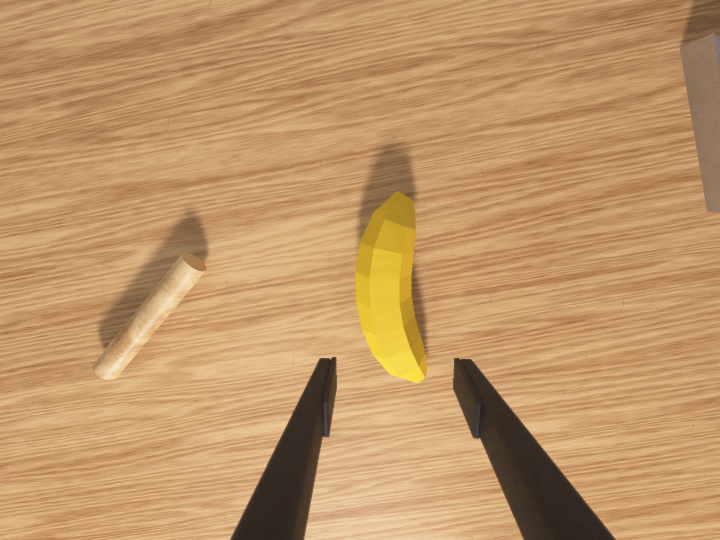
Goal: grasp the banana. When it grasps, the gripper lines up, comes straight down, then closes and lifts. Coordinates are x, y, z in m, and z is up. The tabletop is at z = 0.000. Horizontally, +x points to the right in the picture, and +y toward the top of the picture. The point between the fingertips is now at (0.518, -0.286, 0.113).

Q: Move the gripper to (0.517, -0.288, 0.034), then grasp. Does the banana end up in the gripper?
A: No.
